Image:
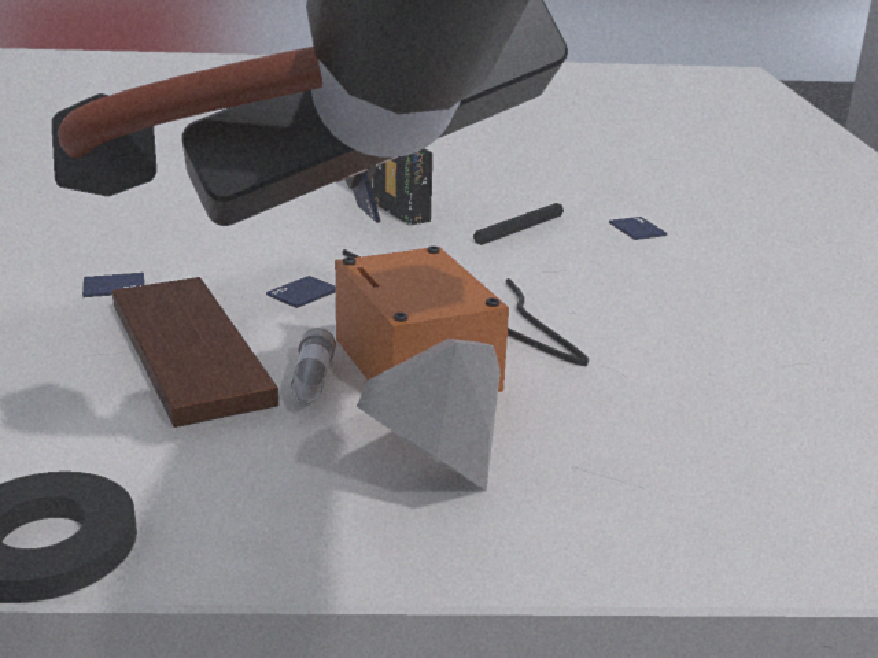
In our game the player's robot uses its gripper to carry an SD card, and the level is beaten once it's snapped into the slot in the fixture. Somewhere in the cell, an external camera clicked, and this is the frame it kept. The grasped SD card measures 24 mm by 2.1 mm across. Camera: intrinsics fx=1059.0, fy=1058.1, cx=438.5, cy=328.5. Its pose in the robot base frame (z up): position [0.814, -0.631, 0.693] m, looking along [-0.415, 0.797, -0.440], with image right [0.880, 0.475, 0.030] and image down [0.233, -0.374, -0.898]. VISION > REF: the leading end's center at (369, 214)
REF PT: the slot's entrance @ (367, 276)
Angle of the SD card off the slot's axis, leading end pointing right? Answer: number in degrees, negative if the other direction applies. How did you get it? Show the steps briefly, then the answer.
Leading end at (369, 214)
10 mm back along its center line: (363, 194)
If it were straight, that would be at (369, 192)
The difference has a component of 6.1 px left
At about 2.25 px/mm, that's 6.1 / 2.25 = 2.7 mm
Its top leans asin(2.7 / 10) = 16° that way, so its leading end points right
=> 16

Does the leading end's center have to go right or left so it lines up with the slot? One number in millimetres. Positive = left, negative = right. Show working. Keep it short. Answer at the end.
Leading end at (369, 214), slot at (367, 276)
Gap along the axis ≈ 31.3 mm
Pushed straight in, it lands at (369, 277)
Its miss has a component of 1.5 px right
Scale that way ≈ 2.16 px/mm
Offset = 1.5 / 2.16 = 0.7 mm
=> 0.7

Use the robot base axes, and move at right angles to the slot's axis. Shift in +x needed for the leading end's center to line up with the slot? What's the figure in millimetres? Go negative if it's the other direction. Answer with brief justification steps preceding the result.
Move right ≈ -0.7 mm, along [0.85, 0.53, 0.00]
Move away from the camera ≈ 1.5 mm, along [-0.53, 0.85, 0.00]
x: -0.7 × 0.85 + 1.5 × -0.53 = -1.4 mm
=> -1.4

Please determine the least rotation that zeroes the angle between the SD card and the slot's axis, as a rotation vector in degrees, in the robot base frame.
[-13, 10, 0]

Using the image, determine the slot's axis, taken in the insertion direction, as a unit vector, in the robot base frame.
[0.00, 0.00, -1.00]

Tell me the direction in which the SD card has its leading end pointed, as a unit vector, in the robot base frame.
[0.17, 0.23, -0.96]

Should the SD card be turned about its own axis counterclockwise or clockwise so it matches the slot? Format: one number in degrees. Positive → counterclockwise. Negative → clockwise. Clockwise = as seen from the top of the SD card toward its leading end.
-1

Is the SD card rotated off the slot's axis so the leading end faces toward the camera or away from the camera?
away

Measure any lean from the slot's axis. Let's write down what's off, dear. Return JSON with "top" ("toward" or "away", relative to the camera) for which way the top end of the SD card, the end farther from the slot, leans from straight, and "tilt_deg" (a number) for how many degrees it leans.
{"top": "toward", "tilt_deg": 6}

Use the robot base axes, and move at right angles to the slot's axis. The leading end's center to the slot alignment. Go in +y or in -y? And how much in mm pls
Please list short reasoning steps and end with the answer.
Move right ≈ -0.7 mm, along [0.85, 0.53, 0.00]
Move away from the camera ≈ 1.5 mm, along [-0.53, 0.85, 0.00]
y: -0.7 × 0.53 + 1.5 × 0.85 = 0.9 mm
=> 0.9 mm +y
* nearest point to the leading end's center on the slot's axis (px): (367, 212)
